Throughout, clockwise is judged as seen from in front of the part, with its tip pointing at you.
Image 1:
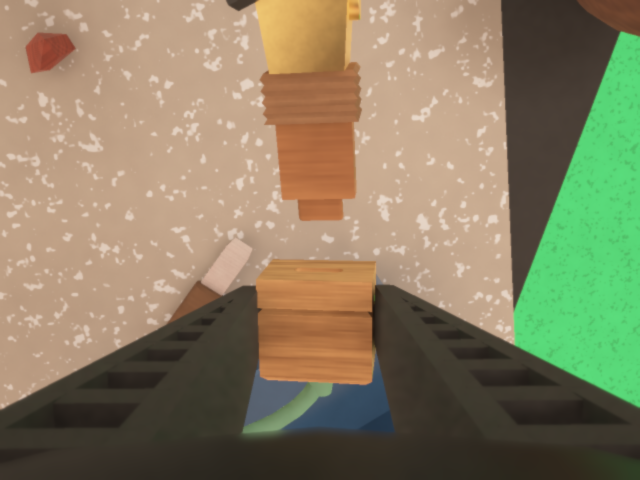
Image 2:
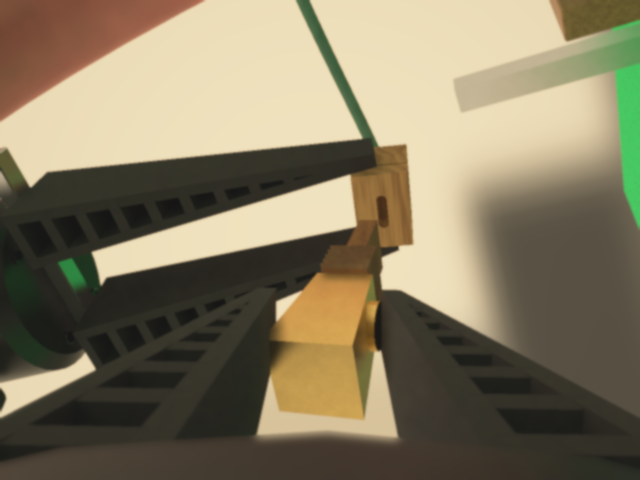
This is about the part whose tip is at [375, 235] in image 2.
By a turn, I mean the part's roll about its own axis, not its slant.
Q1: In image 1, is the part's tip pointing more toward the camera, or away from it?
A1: Away
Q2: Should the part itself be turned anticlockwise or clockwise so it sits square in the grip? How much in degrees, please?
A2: Anticlockwise, 9.2°
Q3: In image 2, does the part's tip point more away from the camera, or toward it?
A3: Away
